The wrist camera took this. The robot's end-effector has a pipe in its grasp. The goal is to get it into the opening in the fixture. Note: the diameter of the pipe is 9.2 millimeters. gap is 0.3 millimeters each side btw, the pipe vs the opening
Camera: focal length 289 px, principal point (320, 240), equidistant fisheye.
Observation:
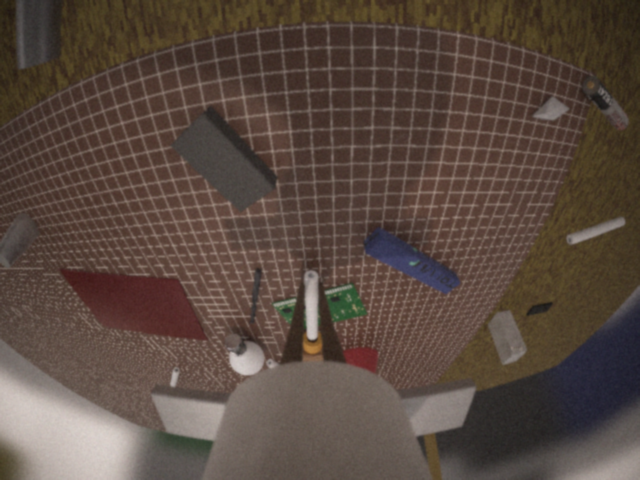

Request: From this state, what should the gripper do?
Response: It's lined up and straight, so slide it straight in.
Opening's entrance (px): (312, 338)
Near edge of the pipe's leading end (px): (312, 339)
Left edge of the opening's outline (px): (307, 338)
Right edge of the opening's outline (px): (317, 337)
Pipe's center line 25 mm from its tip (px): (312, 321)
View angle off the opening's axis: 28 degrees
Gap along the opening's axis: 5.0 mm
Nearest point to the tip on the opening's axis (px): (312, 335)
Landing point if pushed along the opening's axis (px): (312, 337)
